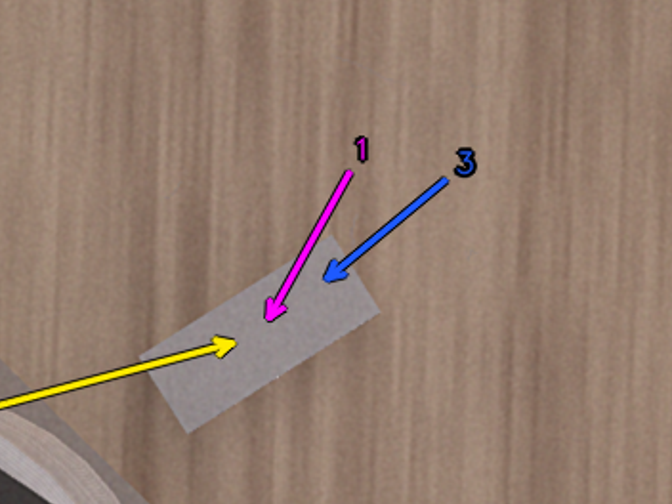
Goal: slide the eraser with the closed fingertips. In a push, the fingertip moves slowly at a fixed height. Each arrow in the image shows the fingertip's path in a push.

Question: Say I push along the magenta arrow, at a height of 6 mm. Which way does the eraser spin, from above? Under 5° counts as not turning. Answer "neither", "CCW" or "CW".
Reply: CW
